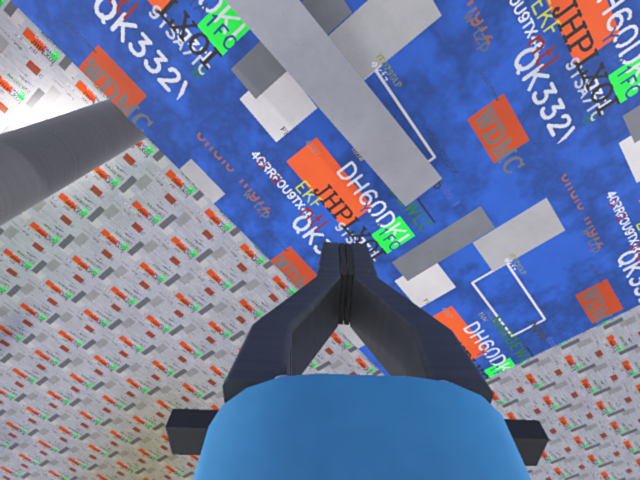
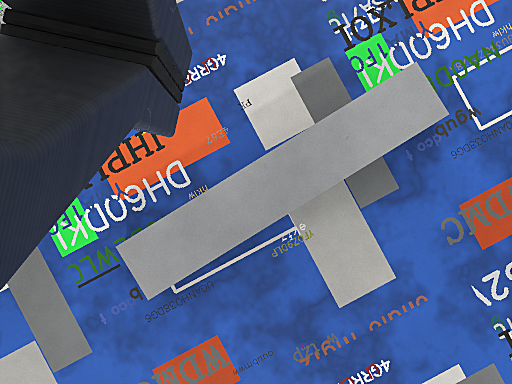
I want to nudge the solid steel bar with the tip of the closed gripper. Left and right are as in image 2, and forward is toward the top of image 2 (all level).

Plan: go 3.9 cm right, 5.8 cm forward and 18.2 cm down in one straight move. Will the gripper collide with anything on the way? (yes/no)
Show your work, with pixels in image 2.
Path of the gripper's tip: [125, 81] to [276, 68]
Height above the table: 20.0 cm to 1.8 cm
Nothing is in the way.
Answer: no
